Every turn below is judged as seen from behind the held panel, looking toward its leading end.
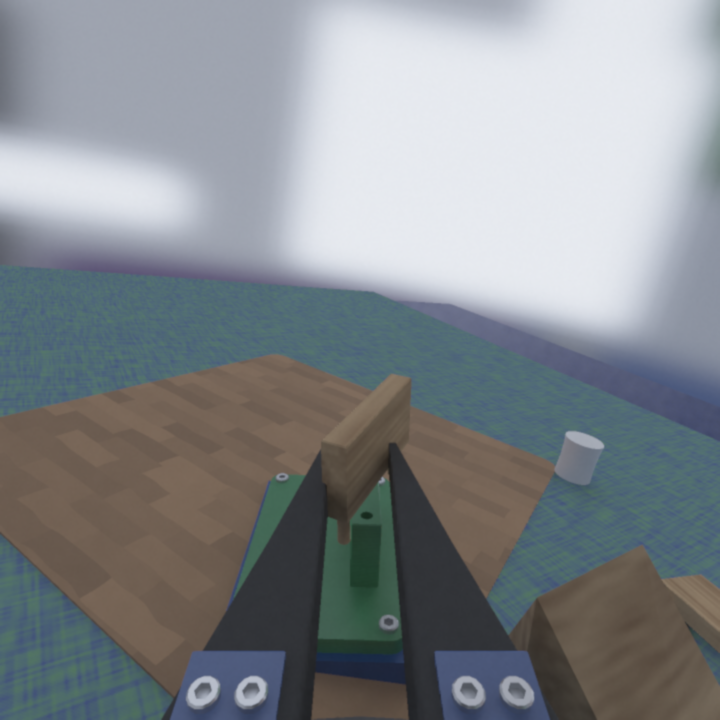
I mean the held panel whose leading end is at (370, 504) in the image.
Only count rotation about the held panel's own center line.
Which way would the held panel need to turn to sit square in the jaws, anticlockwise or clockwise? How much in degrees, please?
27° anticlockwise
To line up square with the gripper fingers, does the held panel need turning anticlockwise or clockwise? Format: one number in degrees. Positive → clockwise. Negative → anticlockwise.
-27
